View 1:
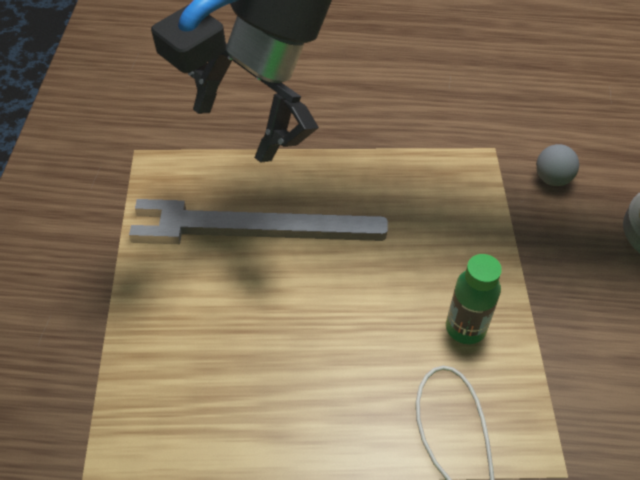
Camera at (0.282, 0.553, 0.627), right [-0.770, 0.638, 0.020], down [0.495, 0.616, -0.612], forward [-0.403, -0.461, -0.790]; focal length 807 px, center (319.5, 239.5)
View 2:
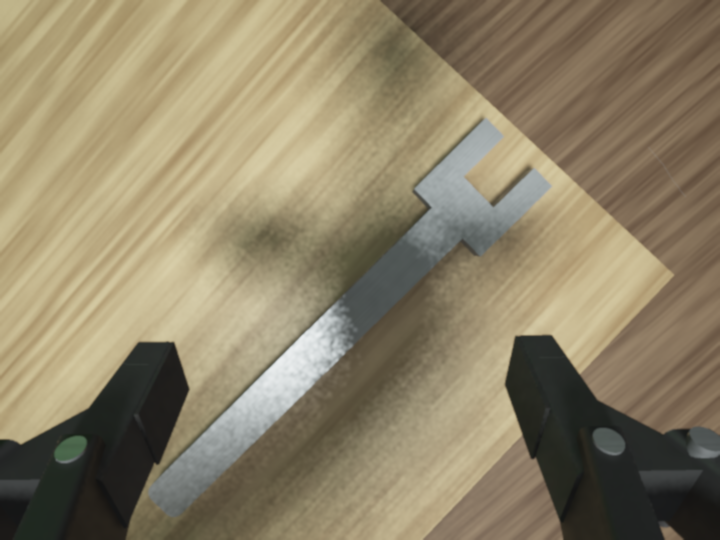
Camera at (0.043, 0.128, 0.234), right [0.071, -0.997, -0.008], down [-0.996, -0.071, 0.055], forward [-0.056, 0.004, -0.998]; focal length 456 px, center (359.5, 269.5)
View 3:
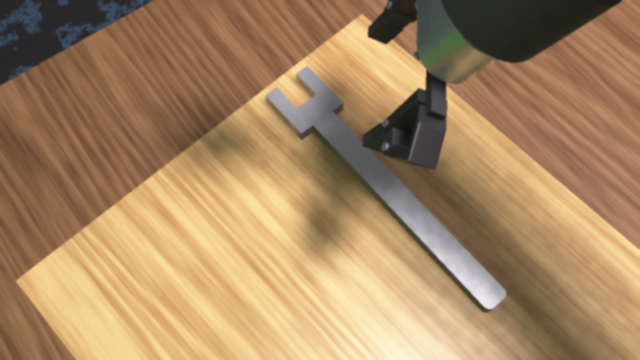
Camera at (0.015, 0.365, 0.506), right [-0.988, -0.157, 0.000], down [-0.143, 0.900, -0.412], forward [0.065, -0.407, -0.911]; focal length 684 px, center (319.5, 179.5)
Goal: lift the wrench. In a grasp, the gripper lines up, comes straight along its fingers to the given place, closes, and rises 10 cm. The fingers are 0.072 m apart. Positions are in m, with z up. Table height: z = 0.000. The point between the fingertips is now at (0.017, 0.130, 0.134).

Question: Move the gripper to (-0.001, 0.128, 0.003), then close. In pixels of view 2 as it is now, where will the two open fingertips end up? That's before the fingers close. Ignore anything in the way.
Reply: (286, 332) and (427, 330)

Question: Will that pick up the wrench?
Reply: No.
